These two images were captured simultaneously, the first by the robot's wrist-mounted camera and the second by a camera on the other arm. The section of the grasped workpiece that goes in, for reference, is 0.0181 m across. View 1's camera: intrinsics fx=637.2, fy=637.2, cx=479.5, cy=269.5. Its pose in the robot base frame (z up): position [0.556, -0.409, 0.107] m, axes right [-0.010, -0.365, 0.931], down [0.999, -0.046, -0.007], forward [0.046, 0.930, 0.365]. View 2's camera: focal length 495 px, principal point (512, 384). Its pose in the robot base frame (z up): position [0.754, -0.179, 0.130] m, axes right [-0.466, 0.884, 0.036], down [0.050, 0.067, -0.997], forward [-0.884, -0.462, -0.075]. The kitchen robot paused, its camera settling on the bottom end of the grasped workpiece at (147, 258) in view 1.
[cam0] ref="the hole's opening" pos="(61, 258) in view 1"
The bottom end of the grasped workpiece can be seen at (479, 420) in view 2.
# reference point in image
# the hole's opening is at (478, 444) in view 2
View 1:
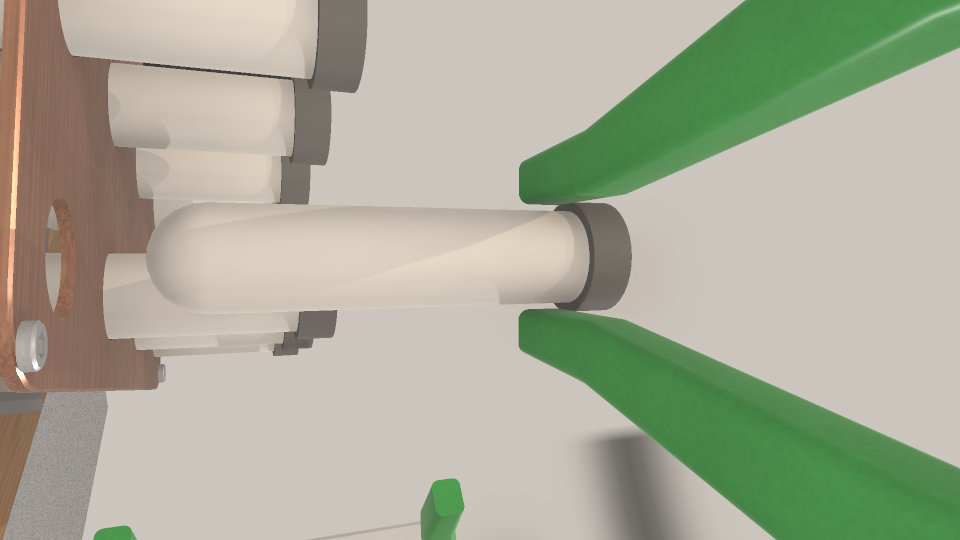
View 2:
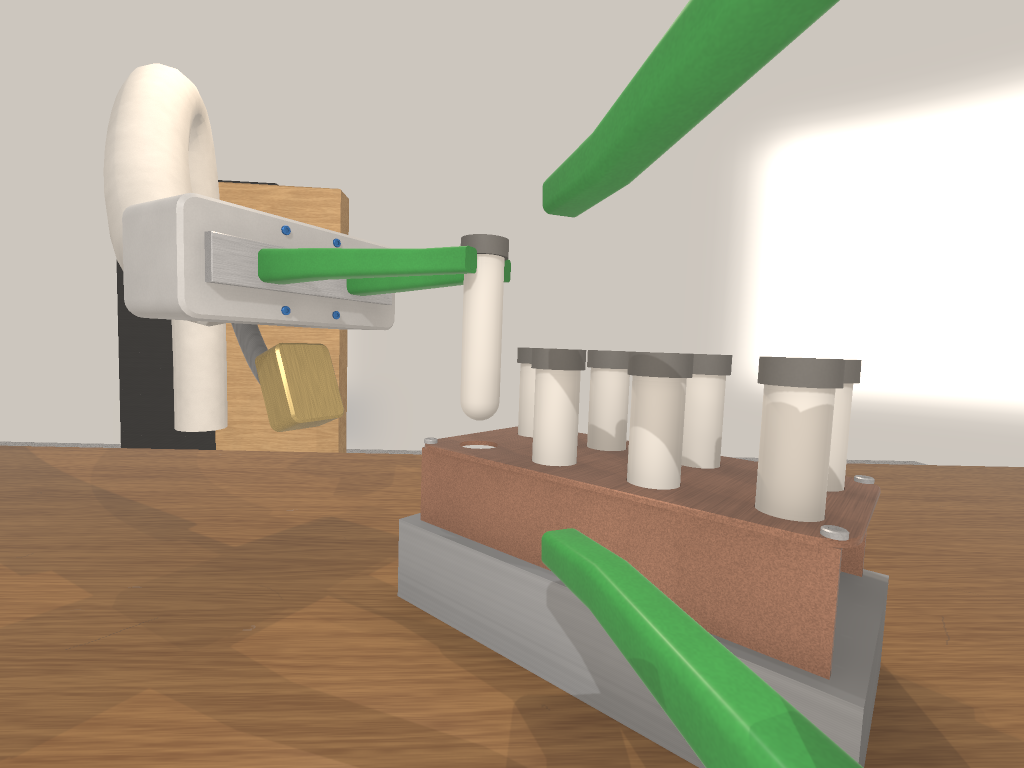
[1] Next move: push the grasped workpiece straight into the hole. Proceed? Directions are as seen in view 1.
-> Yes. It's lined up and straight, so push it straight in.
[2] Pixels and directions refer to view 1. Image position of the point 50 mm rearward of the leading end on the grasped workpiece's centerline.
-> (450, 257)
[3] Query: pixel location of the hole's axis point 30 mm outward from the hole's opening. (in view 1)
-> (271, 258)
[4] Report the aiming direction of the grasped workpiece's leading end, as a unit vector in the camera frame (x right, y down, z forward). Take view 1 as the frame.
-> [-0.93, 0.01, -0.36]
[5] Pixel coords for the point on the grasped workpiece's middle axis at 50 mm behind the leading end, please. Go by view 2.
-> (482, 311)
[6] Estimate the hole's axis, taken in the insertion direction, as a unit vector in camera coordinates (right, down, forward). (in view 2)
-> [-0.04, 1.00, 0.07]
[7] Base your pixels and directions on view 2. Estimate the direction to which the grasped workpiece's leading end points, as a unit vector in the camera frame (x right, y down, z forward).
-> [-0.04, 1.00, 0.07]
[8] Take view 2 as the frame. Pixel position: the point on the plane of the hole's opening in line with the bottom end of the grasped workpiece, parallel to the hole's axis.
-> (478, 444)
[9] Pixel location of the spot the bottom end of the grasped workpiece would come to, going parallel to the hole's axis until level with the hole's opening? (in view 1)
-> (61, 258)
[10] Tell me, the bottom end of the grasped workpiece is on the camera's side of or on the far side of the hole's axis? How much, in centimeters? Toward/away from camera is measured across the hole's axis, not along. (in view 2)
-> far side, 0.01 cm
